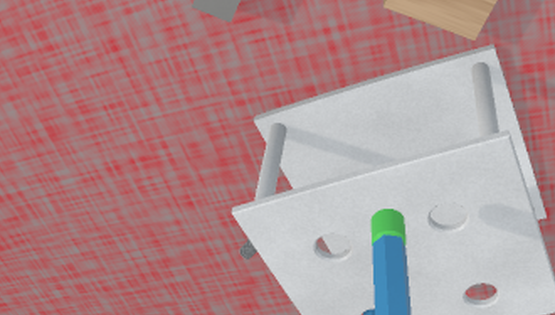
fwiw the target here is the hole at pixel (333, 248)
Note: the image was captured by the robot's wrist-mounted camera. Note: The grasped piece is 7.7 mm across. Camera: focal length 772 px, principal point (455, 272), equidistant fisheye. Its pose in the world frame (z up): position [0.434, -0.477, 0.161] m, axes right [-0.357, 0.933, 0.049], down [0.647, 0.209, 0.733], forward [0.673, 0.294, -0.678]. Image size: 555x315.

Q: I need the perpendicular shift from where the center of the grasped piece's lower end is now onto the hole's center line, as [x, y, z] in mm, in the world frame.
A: [25.7, -7.0, 0.0]

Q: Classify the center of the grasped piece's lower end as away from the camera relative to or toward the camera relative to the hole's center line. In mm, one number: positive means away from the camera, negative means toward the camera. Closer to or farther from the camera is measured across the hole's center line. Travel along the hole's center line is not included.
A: -23.4

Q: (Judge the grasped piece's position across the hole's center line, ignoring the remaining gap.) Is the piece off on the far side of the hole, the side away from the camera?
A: No

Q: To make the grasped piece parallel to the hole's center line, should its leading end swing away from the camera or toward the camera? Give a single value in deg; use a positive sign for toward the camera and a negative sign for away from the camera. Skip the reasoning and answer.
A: -1

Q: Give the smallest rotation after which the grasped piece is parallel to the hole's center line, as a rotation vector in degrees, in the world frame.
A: [3, 0, 0]

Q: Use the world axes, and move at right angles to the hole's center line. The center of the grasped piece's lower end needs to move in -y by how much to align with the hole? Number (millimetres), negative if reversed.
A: 7.0

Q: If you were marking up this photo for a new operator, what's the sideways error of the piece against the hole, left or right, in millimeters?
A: Right, 12.8 mm

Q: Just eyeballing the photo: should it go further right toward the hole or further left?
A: It should go further left.

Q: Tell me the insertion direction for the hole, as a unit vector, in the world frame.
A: [0.00, 0.00, -1.00]

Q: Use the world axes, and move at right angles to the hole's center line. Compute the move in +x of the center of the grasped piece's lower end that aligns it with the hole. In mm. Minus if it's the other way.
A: 25.7

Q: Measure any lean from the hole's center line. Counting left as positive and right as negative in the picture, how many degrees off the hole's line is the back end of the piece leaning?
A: -3°

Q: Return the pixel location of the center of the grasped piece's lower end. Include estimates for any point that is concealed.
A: (387, 217)

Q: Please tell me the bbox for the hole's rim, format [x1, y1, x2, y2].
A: [315, 235, 351, 260]

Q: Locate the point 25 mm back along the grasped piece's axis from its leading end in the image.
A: (392, 302)

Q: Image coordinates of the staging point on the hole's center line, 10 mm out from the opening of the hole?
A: (331, 276)

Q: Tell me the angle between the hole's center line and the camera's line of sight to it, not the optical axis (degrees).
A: 46 degrees

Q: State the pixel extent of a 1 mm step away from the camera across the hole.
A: 2.7

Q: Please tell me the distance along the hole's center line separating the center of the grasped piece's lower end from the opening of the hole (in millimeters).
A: 12.4 mm

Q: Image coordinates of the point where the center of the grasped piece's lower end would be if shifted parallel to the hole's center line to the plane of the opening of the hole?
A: (388, 182)

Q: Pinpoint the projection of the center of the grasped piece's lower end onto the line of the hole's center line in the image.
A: (330, 283)
